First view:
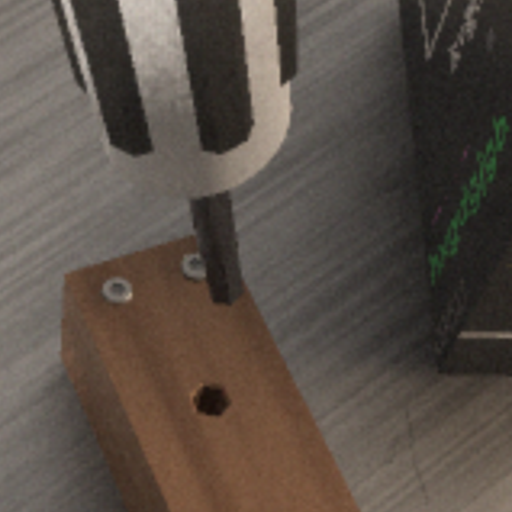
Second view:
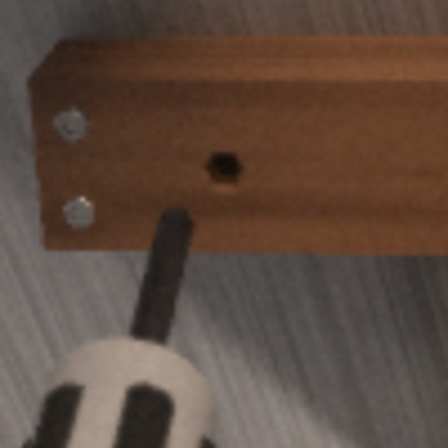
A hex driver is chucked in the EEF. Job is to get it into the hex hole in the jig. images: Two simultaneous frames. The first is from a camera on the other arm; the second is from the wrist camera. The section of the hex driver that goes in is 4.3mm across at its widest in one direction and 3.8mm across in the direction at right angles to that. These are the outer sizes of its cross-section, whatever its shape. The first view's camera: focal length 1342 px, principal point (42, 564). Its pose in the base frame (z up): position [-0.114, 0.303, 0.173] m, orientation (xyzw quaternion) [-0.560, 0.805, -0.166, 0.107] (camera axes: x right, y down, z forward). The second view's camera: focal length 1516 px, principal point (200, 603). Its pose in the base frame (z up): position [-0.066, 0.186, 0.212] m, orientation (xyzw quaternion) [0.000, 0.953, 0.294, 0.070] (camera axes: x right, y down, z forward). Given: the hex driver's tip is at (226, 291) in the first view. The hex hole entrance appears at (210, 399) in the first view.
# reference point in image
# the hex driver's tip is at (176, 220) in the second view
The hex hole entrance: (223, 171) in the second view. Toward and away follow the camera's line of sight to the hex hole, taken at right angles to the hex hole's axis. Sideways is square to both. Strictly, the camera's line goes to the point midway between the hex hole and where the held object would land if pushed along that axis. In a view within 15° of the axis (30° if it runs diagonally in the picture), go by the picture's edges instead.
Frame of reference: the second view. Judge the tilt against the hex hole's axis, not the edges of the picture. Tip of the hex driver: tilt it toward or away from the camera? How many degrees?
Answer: Away, 13°
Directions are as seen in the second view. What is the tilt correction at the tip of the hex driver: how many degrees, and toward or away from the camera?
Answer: 13° away from the camera
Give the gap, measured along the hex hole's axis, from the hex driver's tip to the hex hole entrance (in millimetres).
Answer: 19.8 mm
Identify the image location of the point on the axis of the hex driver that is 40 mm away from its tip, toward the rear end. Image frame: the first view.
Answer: (186, 70)
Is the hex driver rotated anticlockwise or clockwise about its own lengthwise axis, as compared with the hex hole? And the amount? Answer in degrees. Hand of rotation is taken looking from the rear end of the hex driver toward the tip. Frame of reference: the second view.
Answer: Clockwise, 5°
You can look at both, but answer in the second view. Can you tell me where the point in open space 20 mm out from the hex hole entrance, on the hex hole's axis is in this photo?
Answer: (203, 226)
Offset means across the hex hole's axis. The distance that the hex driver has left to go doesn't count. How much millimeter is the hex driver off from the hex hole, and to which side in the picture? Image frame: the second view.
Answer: 3.2 mm to the left
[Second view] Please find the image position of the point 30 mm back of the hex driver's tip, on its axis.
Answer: (136, 386)
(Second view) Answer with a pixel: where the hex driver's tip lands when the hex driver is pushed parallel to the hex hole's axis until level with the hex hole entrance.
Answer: (199, 166)
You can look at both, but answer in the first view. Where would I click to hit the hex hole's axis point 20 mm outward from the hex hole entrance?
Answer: (232, 313)
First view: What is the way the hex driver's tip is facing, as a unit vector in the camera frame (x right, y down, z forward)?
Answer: [0.22, 0.31, 0.93]
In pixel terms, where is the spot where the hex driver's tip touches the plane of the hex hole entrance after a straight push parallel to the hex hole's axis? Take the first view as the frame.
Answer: (204, 378)
